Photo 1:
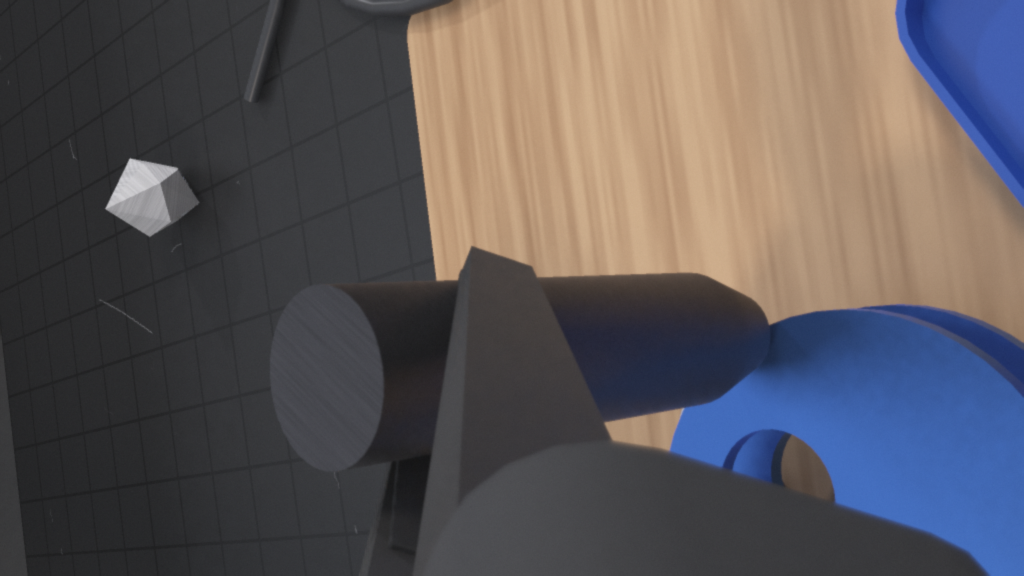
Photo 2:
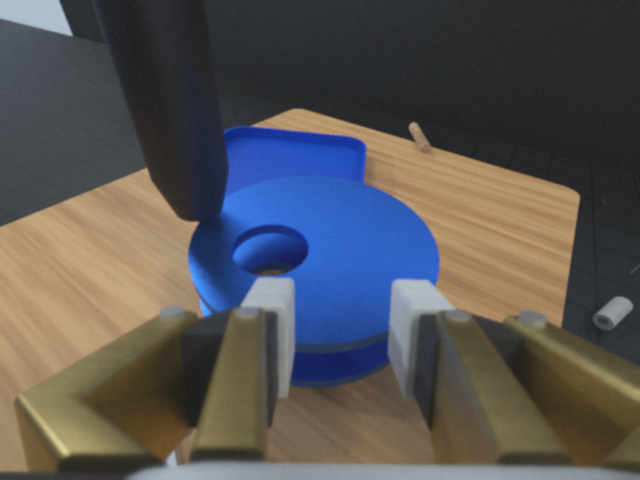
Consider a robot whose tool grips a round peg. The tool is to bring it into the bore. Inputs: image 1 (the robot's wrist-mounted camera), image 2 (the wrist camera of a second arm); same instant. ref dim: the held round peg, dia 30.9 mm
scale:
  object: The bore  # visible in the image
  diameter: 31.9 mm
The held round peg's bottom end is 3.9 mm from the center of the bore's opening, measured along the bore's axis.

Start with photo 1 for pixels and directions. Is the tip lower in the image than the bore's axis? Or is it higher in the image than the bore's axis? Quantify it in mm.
Higher, 39.8 mm
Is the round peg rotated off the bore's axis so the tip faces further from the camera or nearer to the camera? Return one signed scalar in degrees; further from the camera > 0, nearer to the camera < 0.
0
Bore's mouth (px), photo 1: (775, 494)
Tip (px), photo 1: (733, 334)
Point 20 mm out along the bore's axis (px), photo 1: (729, 509)
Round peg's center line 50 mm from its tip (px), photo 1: (604, 348)
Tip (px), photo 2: (199, 208)
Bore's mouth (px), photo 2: (270, 247)
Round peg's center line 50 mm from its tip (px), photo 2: (172, 90)
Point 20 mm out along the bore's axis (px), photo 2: (267, 208)
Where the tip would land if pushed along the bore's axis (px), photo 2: (201, 215)
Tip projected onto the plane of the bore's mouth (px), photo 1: (742, 333)
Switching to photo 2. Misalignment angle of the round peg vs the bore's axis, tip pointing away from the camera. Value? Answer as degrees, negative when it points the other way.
0
